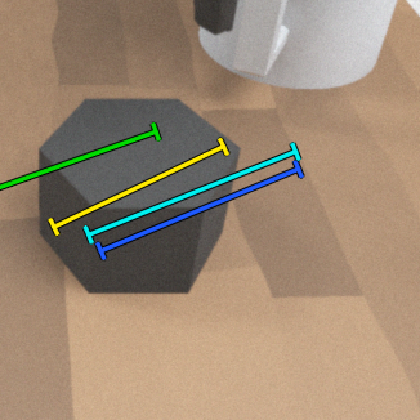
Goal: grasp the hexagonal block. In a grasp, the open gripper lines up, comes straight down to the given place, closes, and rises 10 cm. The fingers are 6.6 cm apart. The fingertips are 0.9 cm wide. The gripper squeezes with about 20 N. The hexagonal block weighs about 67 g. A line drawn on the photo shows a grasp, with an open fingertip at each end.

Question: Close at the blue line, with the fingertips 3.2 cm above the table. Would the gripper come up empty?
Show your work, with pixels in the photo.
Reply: Open fingertips: (100, 250) and (298, 168)
Way in: clear.
The fingers overlap it by 0.2 cm from their tips.
They meet a corner or a slope.
That's too steep for friction to hold.
Answer: Yes.
